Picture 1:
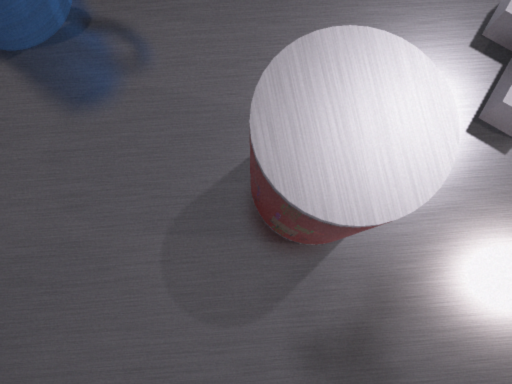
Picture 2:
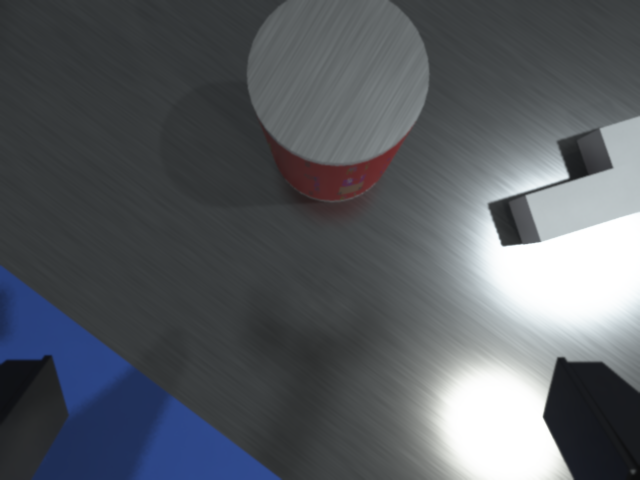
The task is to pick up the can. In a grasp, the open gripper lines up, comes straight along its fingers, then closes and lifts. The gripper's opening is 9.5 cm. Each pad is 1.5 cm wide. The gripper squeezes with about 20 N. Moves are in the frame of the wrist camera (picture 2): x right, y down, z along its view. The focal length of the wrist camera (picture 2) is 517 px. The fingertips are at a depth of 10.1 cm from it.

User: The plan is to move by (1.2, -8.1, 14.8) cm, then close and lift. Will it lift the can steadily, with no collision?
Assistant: Yes

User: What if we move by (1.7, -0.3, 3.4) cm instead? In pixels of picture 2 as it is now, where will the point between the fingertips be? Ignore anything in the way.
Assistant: (373, 339)

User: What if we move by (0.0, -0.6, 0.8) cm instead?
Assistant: (306, 344)
